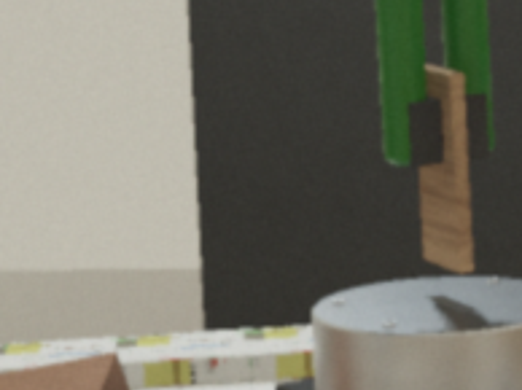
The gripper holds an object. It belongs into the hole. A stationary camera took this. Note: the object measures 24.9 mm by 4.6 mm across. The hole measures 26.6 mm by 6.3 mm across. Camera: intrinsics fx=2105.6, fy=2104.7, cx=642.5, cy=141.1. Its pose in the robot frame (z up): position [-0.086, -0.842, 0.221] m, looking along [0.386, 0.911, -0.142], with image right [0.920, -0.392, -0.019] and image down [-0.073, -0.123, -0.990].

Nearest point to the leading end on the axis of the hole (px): (450, 267)
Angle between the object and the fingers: 0.0 degrees

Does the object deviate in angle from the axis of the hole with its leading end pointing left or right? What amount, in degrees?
Right, 1.1 degrees
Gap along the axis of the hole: 11 mm

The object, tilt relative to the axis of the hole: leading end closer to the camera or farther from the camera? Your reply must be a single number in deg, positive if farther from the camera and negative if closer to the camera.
2.1

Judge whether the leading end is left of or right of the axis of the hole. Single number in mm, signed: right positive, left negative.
-1

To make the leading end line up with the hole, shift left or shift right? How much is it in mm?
Right, 1 mm

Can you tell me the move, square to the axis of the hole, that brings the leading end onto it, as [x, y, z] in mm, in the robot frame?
[-0.6, -4.1, 0.0]
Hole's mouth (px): (451, 303)
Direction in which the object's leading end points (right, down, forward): [0.03, 0.98, 0.18]
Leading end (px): (448, 265)
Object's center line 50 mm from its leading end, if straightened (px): (443, 107)

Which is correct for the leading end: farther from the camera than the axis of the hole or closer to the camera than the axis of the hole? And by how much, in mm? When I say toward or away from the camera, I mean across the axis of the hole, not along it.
Hard to tell from this view: probably between 10 mm closer and 6 mm farther. A closer look or another angle would help.
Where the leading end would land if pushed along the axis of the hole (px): (449, 300)
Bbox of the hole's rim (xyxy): [424, 294, 479, 312]
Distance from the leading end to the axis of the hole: 4 mm
